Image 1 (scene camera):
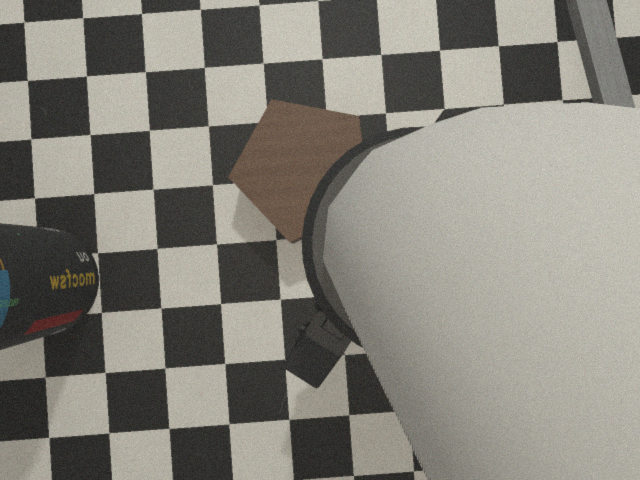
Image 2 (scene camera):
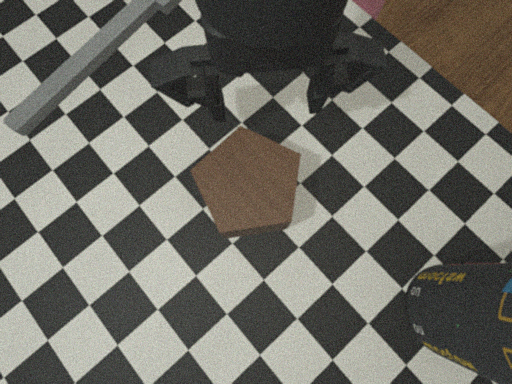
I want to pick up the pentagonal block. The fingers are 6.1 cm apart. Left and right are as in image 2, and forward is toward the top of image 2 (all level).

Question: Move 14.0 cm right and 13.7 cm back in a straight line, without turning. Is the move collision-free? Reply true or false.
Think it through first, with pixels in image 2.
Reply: Path of the gripper's tip: (266, 107) to (494, 303)
Height above the table: 4.1 cm to 4.1 cm
After 1.0 cm, a finger hits the pentagonal block at (235, 130).
Answer: false
